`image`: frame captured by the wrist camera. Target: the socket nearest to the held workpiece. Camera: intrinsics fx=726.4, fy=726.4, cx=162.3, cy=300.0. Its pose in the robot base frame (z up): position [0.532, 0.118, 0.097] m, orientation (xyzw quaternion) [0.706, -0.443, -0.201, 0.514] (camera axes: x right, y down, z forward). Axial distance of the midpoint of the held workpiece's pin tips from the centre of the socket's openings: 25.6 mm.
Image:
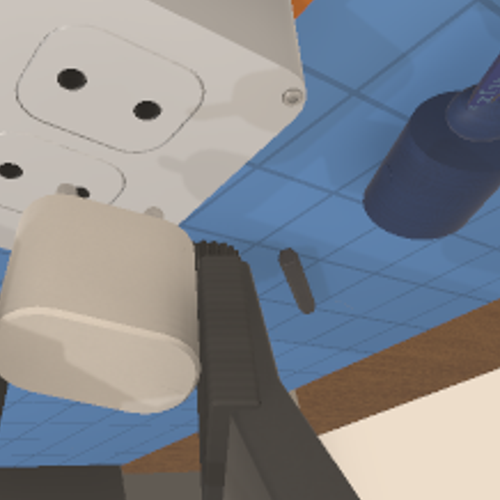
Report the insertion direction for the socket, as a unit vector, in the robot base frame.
[0.00, -0.17, -0.99]

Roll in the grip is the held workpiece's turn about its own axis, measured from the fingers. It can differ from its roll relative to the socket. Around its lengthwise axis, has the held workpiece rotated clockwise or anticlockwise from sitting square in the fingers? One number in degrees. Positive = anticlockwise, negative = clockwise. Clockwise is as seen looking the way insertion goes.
-18

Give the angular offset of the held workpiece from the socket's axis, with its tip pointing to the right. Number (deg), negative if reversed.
3

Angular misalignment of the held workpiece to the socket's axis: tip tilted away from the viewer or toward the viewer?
Away

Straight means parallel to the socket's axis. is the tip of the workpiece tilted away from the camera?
yes

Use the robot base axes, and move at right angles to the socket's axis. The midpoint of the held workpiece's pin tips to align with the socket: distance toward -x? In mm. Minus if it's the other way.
-4.3

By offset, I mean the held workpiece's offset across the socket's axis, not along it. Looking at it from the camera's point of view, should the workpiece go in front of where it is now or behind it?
front

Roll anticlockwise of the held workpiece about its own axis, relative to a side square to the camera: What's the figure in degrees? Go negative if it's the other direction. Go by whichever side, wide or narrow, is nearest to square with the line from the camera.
-10

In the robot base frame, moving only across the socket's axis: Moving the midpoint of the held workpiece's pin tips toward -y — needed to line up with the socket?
No

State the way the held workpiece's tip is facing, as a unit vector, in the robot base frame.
[-0.29, -0.36, -0.89]

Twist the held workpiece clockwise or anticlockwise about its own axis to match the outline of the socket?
Clockwise

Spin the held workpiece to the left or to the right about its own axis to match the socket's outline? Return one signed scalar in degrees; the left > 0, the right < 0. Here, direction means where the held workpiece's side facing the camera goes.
-14

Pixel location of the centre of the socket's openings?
(110, 95)

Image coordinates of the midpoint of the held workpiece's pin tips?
(110, 202)

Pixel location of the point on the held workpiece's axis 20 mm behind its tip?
(105, 260)

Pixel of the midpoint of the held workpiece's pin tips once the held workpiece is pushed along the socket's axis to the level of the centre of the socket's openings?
(111, 111)

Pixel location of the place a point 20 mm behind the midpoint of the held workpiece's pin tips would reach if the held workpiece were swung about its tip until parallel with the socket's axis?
(110, 284)
